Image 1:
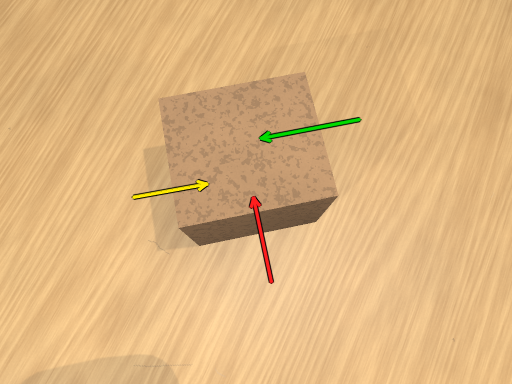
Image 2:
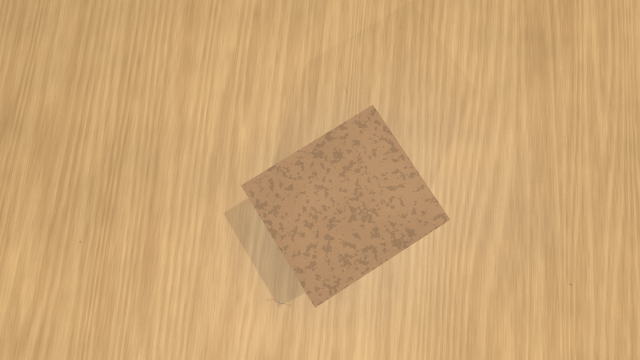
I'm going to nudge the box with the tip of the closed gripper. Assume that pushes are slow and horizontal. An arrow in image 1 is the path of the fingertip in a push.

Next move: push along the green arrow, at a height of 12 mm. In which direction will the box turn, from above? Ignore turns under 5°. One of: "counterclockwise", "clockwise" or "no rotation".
counterclockwise
